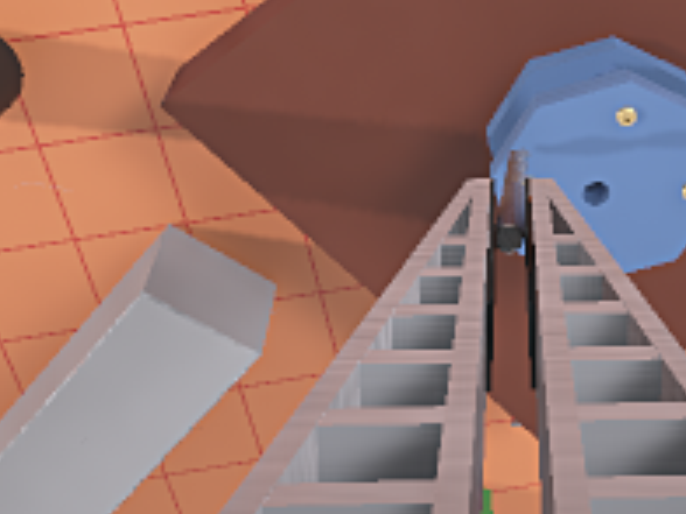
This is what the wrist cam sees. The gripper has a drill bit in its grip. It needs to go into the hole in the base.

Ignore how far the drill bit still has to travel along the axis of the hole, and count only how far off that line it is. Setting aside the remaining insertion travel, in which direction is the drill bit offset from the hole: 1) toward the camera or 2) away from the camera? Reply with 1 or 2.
1
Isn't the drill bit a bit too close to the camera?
Yes
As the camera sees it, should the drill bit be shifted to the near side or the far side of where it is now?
the far side
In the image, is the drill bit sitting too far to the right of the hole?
No
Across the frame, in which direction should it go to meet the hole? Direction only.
right
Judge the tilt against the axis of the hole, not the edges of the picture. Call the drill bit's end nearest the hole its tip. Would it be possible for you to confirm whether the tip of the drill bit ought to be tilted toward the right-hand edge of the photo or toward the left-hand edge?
It ought to be tilted toward the left-hand edge.
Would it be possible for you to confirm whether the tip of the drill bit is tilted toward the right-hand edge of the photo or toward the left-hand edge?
It is tilted toward the right-hand edge.
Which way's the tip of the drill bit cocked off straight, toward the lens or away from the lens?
Away
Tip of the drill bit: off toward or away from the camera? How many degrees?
Away, 22°
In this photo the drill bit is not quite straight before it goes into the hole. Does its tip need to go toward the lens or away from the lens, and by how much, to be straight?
Toward the lens, 22°
